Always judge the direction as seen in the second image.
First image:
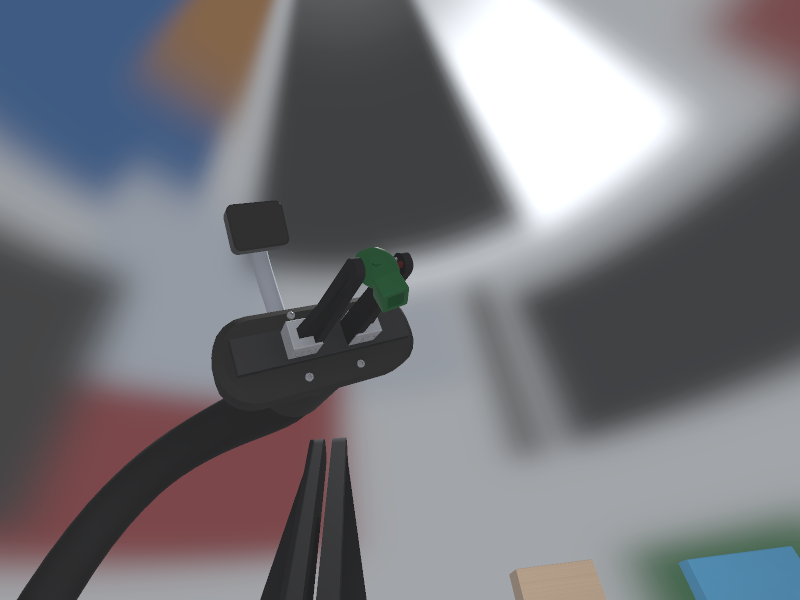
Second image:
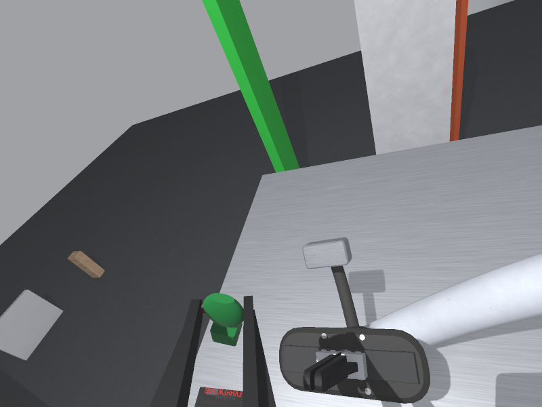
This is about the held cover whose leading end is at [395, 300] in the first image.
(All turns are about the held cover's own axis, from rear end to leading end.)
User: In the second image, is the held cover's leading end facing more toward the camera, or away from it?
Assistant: away

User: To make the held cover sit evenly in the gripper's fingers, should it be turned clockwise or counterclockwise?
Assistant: counterclockwise
